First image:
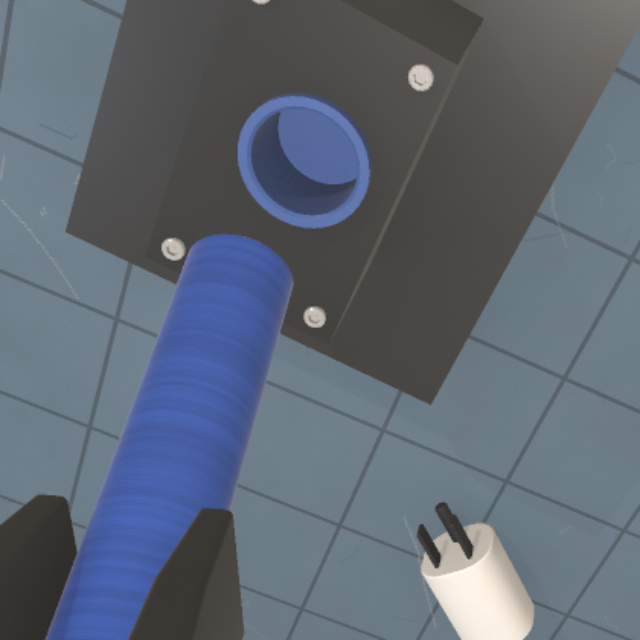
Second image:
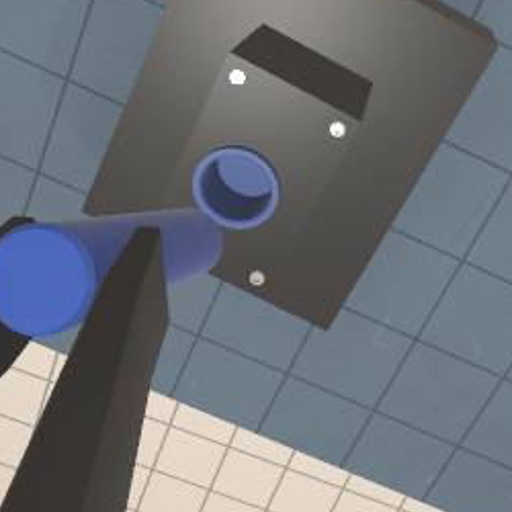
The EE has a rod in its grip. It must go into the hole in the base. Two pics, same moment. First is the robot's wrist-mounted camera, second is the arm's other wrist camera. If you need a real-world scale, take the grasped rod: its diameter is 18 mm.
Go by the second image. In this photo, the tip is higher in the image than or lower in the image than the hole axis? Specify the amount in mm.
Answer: 4 mm higher
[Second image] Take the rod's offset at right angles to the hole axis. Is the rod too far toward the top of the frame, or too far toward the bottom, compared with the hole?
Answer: Too far toward the top
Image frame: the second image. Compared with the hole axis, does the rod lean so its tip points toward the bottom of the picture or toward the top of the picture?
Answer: down
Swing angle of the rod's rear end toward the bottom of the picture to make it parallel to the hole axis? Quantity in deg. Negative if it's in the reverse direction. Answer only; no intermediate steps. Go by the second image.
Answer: 22.1
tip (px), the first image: (242, 269)
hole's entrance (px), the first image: (303, 164)
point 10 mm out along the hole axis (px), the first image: (290, 180)
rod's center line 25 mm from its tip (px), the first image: (205, 382)
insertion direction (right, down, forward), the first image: [0.06, -0.55, 0.83]
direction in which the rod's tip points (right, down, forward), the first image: [0.07, -0.82, 0.56]
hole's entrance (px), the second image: (235, 189)
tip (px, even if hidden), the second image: (189, 242)
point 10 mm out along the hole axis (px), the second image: (227, 201)
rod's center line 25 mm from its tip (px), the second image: (157, 250)
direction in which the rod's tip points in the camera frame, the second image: [0.04, 0.00, 1.00]
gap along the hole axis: 46 mm
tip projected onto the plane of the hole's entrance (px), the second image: (232, 178)
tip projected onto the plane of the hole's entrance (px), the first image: (308, 183)
